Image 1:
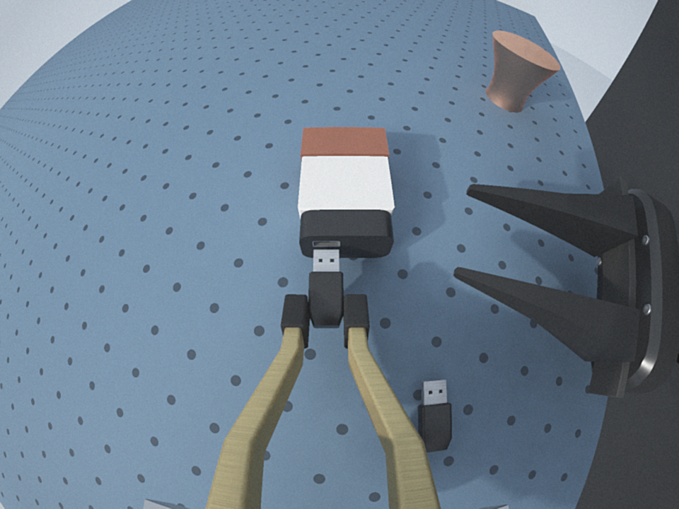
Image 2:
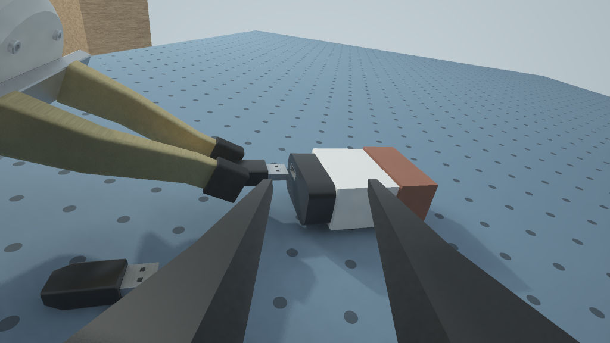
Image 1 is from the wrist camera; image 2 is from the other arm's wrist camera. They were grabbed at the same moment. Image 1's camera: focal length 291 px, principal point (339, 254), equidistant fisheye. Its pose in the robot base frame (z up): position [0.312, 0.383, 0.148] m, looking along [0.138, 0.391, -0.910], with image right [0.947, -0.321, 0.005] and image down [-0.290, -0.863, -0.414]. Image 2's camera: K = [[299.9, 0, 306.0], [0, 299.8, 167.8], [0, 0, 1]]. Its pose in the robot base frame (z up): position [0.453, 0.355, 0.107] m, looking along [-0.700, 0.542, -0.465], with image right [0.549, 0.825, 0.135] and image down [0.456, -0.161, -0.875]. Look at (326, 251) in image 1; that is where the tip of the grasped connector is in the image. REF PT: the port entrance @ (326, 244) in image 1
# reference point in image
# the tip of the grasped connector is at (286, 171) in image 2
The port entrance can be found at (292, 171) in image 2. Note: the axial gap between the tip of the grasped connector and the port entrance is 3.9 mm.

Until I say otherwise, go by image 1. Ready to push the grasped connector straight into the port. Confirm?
Yes. It's lined up and straight, so push it straight in.

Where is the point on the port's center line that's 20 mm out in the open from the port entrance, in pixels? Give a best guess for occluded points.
(326, 283)

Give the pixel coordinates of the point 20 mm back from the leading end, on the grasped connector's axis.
(326, 291)

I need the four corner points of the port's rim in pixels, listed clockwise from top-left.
(313, 241), (339, 241), (339, 246), (313, 246)

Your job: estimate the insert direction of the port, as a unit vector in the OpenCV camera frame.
[-0.01, -0.91, 0.41]

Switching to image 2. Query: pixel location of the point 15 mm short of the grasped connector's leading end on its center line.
(260, 172)

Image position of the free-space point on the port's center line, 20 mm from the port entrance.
(258, 172)

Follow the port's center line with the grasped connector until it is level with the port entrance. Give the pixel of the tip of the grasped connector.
(293, 171)

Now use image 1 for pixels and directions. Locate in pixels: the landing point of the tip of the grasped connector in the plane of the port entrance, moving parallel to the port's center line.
(326, 244)

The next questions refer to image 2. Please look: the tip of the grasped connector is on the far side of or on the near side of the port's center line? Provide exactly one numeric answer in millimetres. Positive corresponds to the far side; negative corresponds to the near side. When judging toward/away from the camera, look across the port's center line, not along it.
-0.1
